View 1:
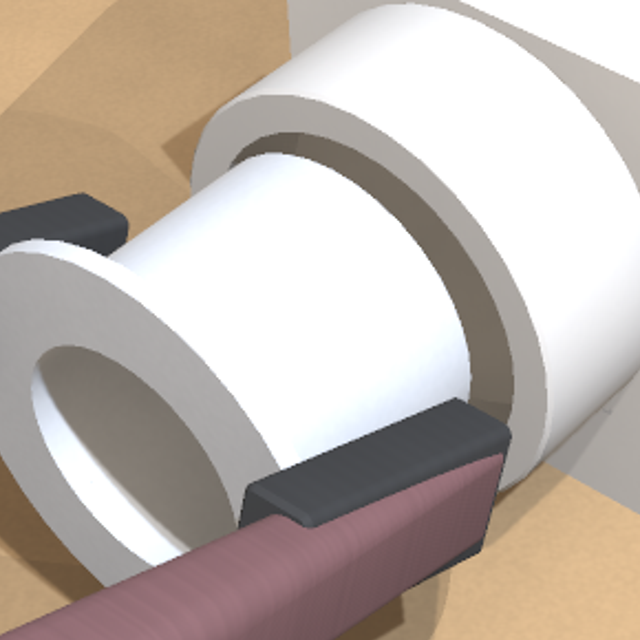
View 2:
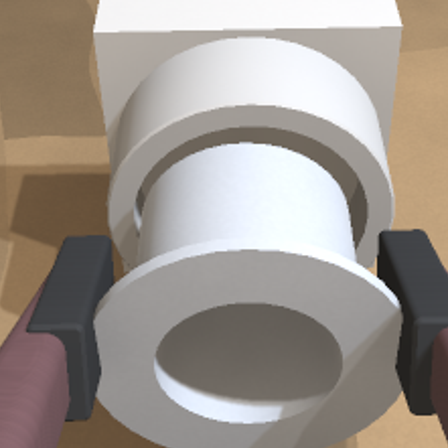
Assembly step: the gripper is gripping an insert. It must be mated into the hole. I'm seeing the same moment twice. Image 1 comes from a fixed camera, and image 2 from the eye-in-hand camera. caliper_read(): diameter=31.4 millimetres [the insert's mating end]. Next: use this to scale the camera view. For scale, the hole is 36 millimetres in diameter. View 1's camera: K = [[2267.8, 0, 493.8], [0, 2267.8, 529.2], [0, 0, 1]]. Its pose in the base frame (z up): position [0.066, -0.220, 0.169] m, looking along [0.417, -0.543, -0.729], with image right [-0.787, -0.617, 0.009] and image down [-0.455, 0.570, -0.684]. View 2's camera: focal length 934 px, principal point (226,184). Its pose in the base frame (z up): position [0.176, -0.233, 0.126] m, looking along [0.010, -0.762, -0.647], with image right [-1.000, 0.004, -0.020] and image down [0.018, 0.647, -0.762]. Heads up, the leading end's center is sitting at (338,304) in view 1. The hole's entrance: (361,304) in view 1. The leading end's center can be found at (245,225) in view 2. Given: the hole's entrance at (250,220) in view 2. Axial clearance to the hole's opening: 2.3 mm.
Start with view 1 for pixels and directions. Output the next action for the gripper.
It's lined up and straight, so slide it straight in.
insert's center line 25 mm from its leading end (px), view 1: (148,453)
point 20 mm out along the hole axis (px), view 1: (215,421)
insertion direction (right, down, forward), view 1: [0.62, -0.57, 0.54]
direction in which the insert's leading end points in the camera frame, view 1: [0.62, -0.57, 0.54]
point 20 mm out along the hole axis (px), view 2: (254,318)
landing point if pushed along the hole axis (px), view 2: (244,215)
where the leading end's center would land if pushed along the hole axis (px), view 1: (354,292)
